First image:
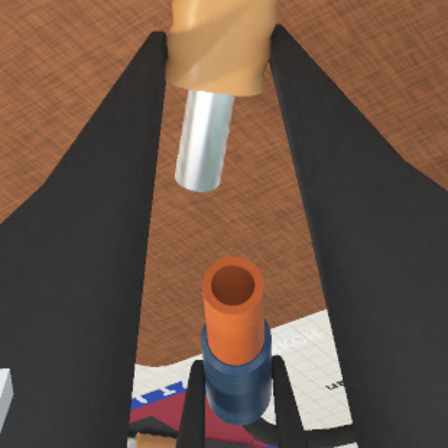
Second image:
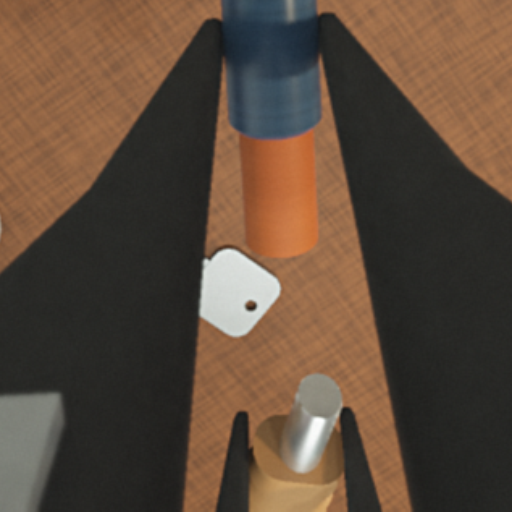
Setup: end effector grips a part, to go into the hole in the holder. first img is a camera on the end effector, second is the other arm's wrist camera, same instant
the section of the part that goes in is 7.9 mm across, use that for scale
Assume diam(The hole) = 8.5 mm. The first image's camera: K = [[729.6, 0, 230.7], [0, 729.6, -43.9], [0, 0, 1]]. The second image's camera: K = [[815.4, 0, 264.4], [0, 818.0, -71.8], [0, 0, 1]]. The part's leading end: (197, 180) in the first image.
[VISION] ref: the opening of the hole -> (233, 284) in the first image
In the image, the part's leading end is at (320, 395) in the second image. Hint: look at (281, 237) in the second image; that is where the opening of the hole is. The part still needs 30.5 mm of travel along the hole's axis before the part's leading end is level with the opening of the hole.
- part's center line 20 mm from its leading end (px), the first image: (215, 71)
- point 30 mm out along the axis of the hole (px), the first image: (227, 188)
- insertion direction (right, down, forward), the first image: [0.03, 0.81, 0.58]
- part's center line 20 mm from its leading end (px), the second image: (298, 452)
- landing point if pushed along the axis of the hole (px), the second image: (312, 230)
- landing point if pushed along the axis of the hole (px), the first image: (206, 278)
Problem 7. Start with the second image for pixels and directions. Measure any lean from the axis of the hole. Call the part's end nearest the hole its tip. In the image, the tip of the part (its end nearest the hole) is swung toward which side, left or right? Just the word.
right
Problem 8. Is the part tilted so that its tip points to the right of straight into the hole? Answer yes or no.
yes
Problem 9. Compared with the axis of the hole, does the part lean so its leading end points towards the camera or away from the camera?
towards
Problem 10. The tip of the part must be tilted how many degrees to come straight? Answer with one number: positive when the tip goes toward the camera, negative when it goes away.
-23.4°
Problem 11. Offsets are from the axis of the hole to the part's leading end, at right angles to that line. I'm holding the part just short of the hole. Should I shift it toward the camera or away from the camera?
I should shift it toward the camera.
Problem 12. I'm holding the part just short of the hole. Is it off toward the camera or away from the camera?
It's off away from the camera.
